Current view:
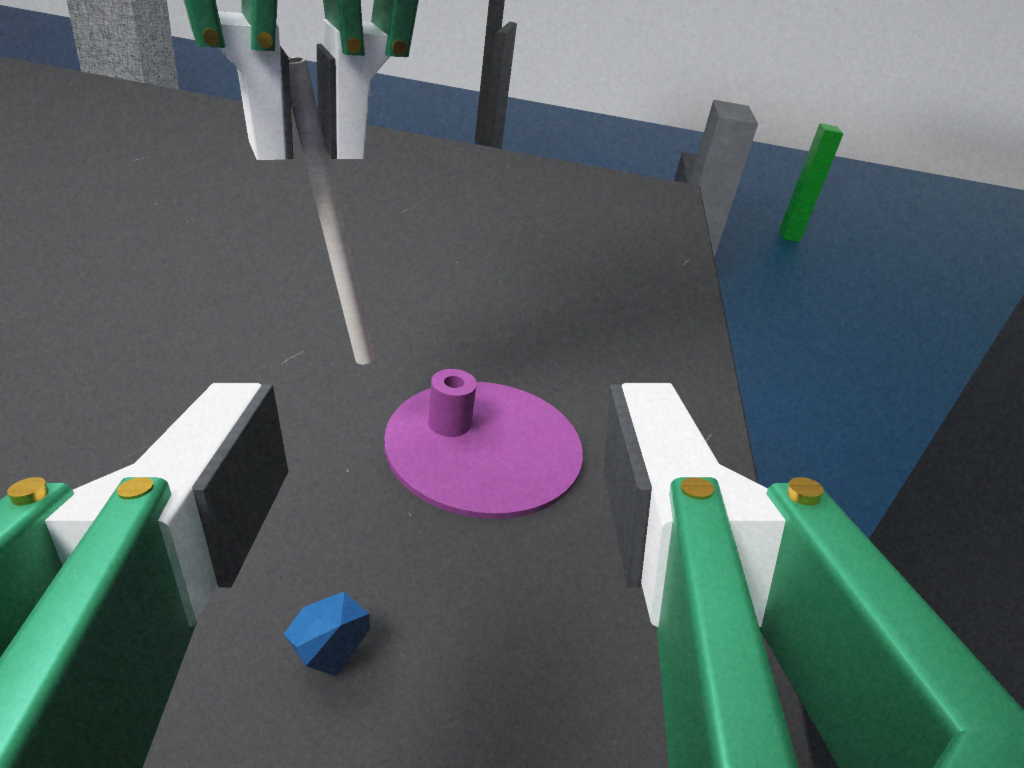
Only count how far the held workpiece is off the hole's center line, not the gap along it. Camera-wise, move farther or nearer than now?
Farther

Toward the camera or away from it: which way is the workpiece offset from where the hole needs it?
Toward

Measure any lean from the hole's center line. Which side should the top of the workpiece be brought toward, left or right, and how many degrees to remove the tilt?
Right, 11°

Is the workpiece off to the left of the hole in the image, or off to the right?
It's off to the left.

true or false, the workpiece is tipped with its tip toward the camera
false

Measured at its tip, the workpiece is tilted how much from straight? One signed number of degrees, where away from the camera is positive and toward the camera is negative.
+2°

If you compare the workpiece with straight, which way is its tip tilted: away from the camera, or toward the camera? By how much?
Away from the camera, 2 degrees
